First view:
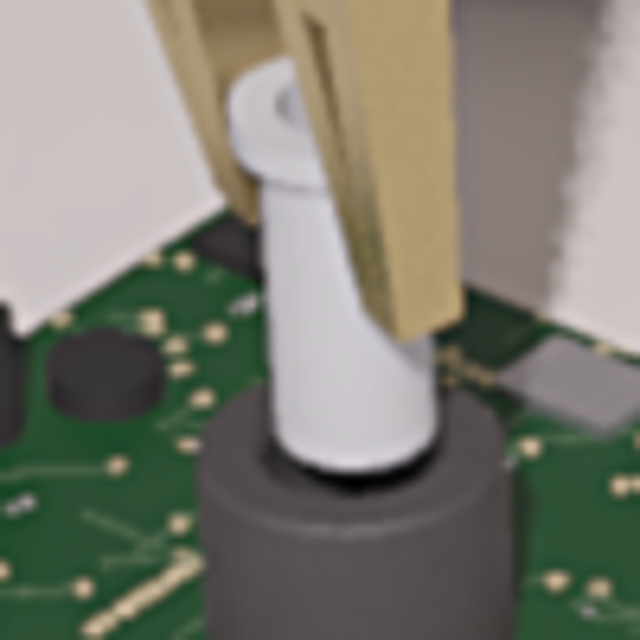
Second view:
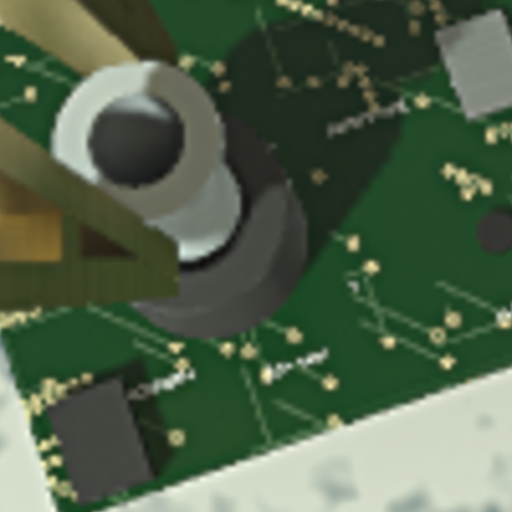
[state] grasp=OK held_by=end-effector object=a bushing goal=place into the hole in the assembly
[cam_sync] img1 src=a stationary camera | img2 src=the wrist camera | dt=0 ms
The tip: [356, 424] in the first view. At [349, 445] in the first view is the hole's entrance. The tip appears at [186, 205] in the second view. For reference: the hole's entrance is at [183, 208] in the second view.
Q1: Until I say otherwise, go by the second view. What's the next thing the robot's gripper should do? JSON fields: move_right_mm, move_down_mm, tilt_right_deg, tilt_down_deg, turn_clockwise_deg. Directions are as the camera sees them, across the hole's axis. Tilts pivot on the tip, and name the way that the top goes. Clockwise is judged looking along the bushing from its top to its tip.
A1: {"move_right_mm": -0.5, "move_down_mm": 0.0, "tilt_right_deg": 0, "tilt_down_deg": 0, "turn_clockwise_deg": 0}
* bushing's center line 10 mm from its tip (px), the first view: [347, 281]
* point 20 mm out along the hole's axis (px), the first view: [333, 159]
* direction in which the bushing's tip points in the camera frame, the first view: [-0.03, 0.78, 0.63]
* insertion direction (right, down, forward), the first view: [-0.03, 0.78, 0.63]
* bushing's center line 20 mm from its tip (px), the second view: [142, 148]
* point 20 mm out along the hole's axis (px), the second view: [139, 152]
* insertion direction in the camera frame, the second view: [0.17, 0.01, 0.98]
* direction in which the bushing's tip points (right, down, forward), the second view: [0.17, 0.01, 0.98]
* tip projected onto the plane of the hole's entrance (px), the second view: [188, 208]
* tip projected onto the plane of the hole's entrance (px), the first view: [357, 443]
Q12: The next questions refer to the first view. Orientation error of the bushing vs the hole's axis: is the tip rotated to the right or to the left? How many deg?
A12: right, 0.1 degrees
